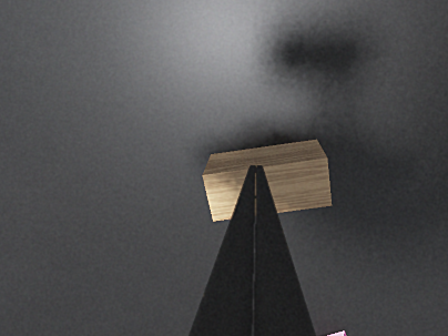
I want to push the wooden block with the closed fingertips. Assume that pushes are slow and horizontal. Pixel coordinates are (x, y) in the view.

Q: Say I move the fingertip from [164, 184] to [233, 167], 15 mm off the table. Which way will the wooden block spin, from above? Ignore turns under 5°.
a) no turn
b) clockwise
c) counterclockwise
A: b
